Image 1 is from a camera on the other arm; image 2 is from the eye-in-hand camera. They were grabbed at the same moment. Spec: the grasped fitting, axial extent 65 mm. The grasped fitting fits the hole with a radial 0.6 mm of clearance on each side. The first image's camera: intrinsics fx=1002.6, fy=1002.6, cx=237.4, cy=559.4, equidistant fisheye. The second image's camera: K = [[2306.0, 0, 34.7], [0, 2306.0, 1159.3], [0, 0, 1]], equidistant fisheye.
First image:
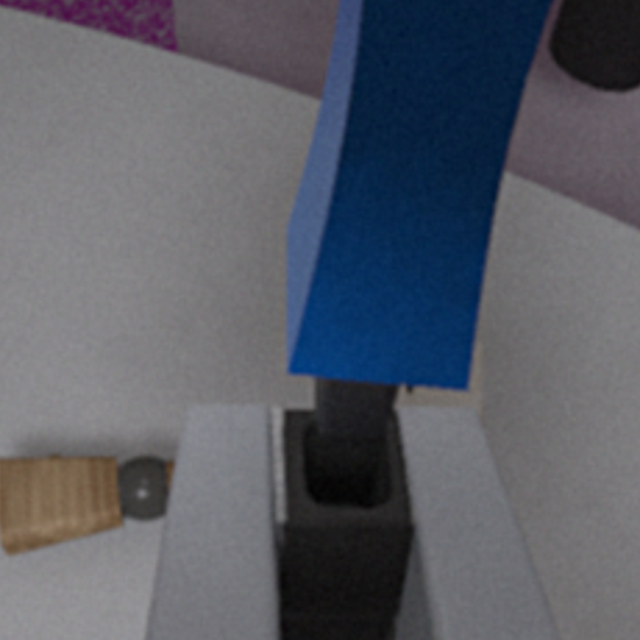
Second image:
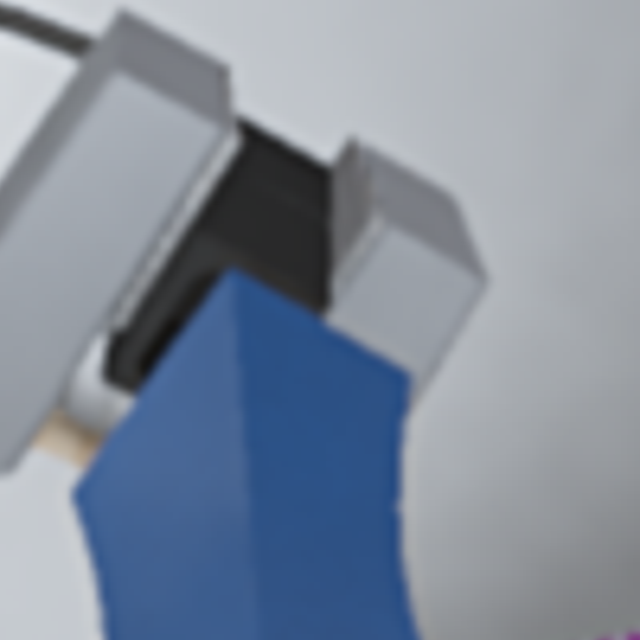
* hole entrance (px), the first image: [346, 461]
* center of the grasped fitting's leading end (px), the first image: [347, 414]
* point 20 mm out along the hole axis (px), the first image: [371, 251]
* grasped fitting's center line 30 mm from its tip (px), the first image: [422, 53]
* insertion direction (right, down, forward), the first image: [0.00, 0.59, 0.81]
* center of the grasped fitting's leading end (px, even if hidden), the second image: [231, 337]
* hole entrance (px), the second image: [214, 345]
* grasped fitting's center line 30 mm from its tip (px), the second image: [253, 630]
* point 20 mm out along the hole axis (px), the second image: [199, 513]
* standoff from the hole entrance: 3 mm
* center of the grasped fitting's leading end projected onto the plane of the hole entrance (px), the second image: [232, 316]
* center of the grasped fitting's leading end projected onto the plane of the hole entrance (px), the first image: [344, 439]

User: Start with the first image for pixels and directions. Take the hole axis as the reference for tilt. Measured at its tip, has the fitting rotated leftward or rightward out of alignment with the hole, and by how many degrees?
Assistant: Leftward, 4.0°

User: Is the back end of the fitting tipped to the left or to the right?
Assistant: right

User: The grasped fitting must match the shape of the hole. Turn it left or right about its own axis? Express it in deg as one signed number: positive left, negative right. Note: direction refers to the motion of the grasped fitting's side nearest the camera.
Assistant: -2.1

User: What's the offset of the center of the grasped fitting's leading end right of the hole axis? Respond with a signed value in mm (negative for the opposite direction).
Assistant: 0

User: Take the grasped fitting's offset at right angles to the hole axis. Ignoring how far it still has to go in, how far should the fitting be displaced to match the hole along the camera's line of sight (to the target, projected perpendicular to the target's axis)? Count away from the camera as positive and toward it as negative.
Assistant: -2 mm

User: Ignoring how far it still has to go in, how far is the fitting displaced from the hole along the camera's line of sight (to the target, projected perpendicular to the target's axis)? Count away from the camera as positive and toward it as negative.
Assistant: +2 mm

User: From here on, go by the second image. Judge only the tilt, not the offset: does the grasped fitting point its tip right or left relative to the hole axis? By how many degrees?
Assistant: left, 4.0°

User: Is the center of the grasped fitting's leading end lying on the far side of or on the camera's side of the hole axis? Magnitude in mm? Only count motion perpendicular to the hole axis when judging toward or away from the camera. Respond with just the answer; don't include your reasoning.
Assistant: camera's side, 2 mm
